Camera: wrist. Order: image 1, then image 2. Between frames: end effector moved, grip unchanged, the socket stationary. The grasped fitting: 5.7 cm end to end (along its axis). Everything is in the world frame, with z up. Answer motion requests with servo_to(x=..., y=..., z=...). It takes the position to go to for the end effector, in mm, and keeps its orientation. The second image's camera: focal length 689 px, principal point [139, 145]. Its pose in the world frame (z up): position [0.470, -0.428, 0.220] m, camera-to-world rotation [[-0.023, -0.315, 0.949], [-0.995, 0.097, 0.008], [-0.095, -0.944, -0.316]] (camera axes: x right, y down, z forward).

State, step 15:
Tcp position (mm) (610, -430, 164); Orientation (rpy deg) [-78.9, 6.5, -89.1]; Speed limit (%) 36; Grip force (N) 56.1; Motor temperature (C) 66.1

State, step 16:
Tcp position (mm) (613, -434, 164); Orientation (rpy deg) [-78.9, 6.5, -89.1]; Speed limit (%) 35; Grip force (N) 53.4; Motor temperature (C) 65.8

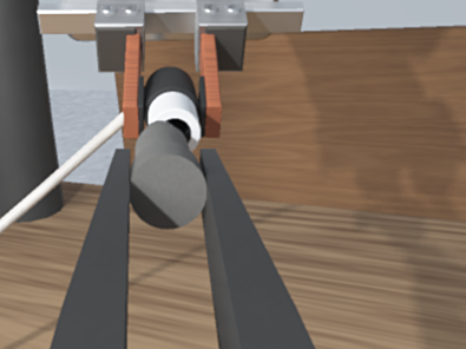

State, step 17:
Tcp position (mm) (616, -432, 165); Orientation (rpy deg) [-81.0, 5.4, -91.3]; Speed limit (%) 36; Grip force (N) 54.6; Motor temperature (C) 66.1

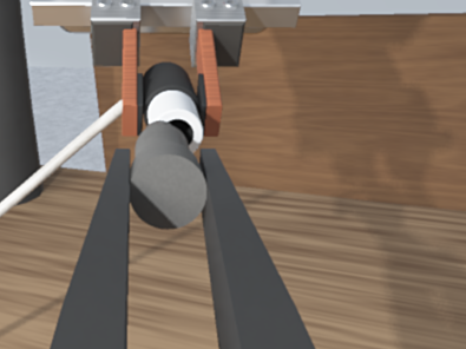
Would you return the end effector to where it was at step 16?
servo_to(x=613, y=-434, z=164)
